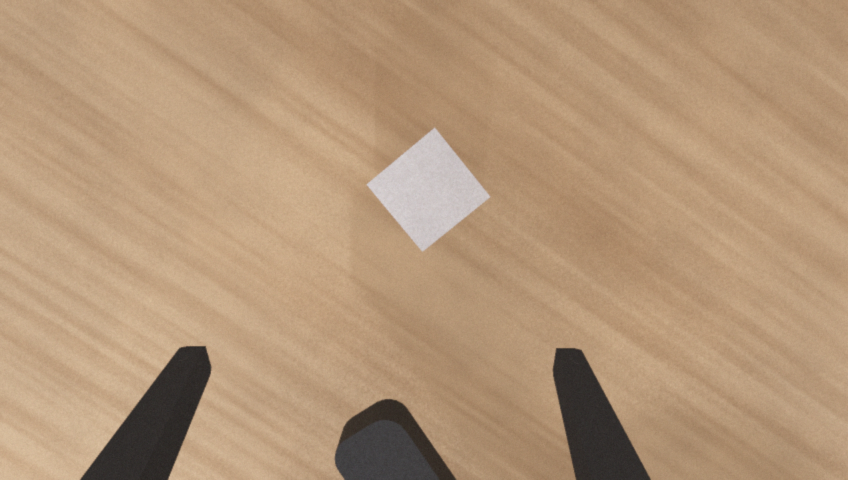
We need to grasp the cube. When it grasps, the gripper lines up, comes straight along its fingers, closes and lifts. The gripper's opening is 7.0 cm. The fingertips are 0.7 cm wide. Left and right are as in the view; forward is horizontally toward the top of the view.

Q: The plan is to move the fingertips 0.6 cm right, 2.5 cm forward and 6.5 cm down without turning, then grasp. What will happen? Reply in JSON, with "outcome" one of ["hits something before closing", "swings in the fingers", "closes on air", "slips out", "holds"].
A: {"outcome": "slips out"}
